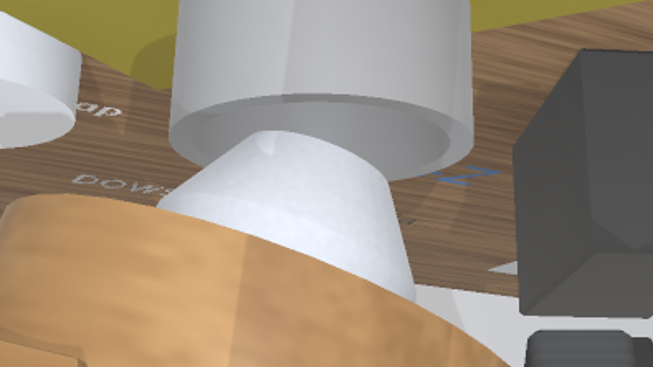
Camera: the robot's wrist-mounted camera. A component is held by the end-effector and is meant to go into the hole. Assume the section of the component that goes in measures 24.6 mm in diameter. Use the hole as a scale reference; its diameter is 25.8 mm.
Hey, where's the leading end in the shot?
(317, 165)
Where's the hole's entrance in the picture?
(321, 143)
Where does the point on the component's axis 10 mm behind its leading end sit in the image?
(280, 267)
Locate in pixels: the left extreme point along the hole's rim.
(192, 141)
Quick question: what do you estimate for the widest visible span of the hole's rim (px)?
258
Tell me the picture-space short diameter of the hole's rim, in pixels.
77
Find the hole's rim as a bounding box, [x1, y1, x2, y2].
[192, 102, 450, 179]
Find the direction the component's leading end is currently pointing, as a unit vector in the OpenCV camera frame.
[0.30, -0.81, 0.51]
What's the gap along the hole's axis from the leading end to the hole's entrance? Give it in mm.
4.7 mm
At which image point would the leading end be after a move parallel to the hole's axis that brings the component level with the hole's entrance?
(319, 117)
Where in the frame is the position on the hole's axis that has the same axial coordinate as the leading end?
(320, 190)
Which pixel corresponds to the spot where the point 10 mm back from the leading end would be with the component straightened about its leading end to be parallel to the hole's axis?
(315, 275)
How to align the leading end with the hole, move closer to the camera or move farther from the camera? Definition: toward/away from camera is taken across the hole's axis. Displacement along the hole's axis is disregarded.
Farther
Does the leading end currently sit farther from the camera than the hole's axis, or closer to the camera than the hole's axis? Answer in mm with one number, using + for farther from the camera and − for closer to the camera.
-8.5
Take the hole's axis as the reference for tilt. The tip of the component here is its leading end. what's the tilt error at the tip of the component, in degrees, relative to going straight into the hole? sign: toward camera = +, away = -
-3°
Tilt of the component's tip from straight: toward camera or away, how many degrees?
Away, 3°
